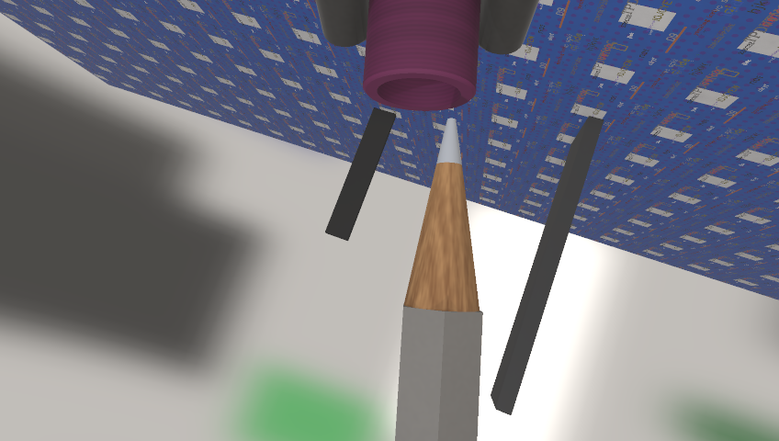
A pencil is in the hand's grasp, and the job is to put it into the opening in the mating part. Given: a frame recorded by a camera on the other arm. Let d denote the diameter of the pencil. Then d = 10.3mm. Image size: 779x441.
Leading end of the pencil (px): (451, 119)
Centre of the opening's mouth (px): (418, 94)
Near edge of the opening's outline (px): (418, 78)
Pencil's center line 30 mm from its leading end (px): (438, 370)
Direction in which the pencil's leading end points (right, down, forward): [0.07, -0.99, 0.10]
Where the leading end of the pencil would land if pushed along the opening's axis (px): (453, 89)

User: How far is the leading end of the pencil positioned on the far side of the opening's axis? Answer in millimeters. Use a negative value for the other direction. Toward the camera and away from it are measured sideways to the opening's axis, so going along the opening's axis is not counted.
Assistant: -2.1

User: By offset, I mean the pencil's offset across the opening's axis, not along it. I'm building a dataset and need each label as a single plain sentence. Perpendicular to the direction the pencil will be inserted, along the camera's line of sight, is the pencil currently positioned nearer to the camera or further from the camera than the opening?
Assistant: It is positioned nearer to the camera.

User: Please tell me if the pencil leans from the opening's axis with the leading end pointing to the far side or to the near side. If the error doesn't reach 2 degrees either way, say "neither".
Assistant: neither
